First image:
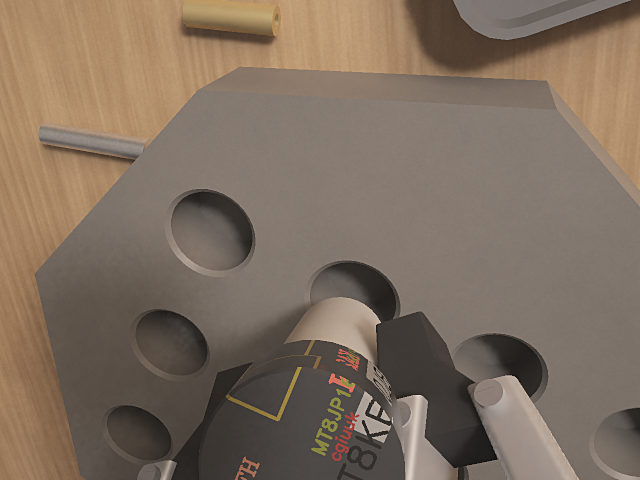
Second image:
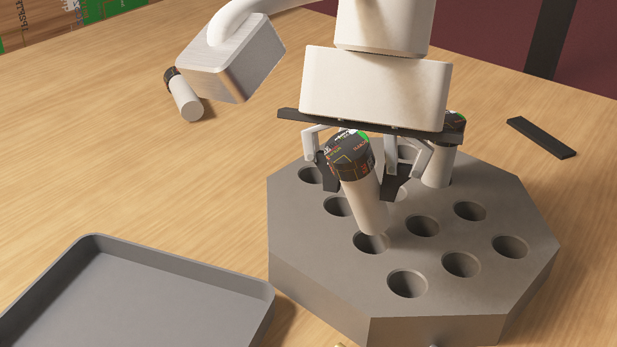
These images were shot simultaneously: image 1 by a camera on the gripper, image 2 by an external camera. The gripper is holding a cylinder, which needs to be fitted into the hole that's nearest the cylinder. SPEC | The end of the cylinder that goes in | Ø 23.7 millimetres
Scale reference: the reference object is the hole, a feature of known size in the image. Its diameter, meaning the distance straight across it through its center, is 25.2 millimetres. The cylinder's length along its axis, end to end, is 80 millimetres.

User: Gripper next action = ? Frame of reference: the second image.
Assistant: Swing the cylinder's rear end 17° to the right and 16° further from the camera, pivoting on its leading end. Shift the cylinder 1 mm nearer to the camera. Then guide it straight in.
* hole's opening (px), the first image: (351, 304)
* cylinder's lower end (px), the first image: (340, 342)
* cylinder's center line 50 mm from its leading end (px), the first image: (321, 402)
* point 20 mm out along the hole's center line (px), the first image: (336, 344)
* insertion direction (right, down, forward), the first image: [0.24, -0.43, 0.87]
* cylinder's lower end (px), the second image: (374, 221)
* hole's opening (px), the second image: (371, 241)
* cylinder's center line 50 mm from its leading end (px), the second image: (357, 176)
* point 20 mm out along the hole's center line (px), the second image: (374, 219)
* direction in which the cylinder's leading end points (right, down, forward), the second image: [0.30, 0.64, 0.71]
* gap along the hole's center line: 18 mm
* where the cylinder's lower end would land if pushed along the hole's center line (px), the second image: (372, 240)
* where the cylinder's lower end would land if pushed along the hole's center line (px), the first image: (353, 307)
